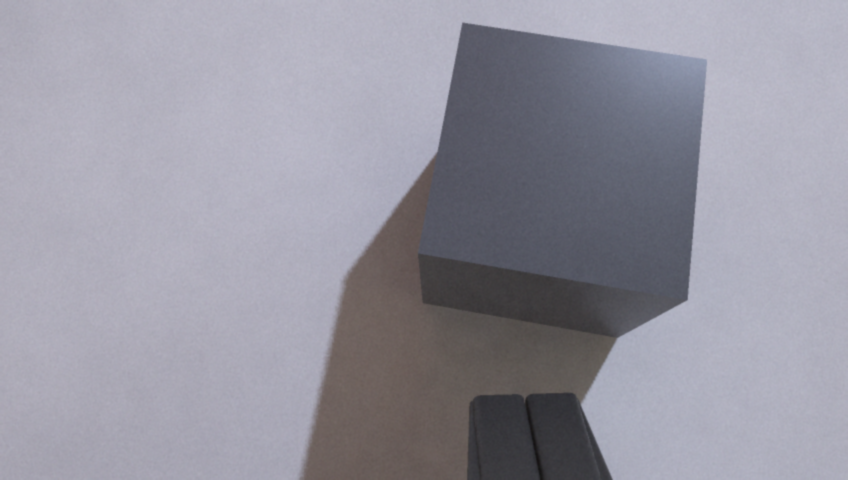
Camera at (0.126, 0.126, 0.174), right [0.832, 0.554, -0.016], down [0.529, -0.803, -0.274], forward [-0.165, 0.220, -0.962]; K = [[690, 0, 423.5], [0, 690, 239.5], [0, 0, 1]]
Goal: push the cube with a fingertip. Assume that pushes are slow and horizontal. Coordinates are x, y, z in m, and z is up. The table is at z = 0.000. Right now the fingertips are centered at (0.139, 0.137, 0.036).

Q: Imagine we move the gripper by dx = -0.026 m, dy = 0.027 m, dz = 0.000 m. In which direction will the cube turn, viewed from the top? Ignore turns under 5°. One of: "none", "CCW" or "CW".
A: CW

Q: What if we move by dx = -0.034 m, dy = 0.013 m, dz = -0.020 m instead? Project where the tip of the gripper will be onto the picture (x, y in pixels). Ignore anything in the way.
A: (419, 295)

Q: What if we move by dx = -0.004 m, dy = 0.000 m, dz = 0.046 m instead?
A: (539, 402)

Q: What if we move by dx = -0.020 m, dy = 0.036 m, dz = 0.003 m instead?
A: (531, 220)

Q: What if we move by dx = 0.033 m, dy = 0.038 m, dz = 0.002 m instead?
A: (771, 352)
